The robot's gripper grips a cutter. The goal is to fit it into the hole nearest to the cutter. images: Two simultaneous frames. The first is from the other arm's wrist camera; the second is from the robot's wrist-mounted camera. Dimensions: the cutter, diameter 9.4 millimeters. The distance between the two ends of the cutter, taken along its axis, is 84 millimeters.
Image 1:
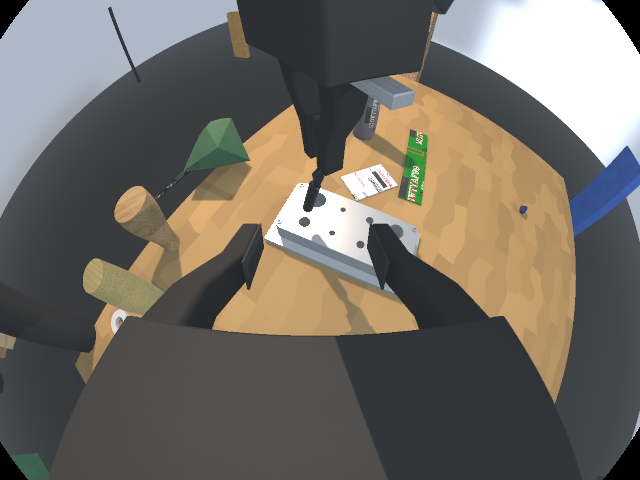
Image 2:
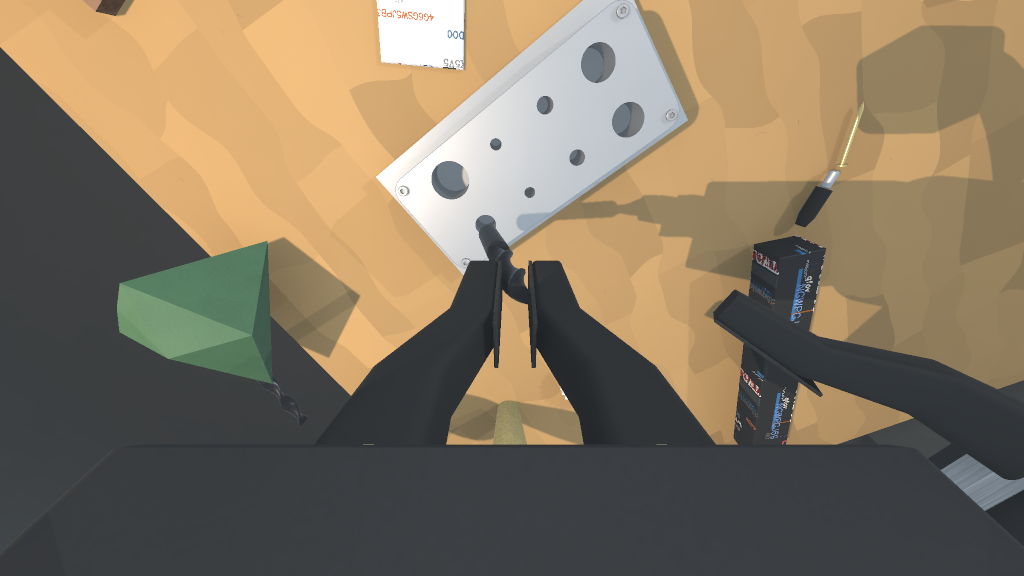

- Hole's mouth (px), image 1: (304, 221)
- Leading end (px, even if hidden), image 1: (307, 208)
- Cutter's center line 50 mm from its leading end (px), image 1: (318, 174)
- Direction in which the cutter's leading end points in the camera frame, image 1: [-0.18, 0.37, 0.91]
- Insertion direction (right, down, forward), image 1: [-0.01, 0.43, 0.90]
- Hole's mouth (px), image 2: (485, 225)
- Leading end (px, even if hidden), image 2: (488, 234)
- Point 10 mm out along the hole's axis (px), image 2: (485, 230)
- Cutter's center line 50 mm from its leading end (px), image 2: (503, 261)
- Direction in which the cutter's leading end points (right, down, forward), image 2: [-0.18, -0.33, 0.93]
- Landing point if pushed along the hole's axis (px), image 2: (488, 219)
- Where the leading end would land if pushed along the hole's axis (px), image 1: (308, 221)
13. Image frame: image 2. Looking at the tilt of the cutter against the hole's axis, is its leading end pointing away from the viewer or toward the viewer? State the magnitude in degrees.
Away, 8 degrees
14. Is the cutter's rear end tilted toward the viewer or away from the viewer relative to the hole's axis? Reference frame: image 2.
Toward
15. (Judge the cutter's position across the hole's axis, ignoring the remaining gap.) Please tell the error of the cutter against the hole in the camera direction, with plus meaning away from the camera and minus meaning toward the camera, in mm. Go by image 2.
-3 mm
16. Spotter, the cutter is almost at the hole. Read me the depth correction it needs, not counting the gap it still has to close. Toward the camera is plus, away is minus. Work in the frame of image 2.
-3 mm
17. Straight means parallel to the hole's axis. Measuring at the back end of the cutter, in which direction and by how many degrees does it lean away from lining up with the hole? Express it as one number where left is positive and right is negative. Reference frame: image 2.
-7°
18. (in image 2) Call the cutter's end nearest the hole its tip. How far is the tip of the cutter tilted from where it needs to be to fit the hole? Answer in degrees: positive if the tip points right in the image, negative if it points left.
-7°
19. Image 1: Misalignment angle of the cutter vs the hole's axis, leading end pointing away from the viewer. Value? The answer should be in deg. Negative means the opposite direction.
4
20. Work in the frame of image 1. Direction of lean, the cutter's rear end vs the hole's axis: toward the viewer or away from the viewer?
Toward
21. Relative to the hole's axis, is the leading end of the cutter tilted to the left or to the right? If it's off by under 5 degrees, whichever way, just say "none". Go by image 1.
Left
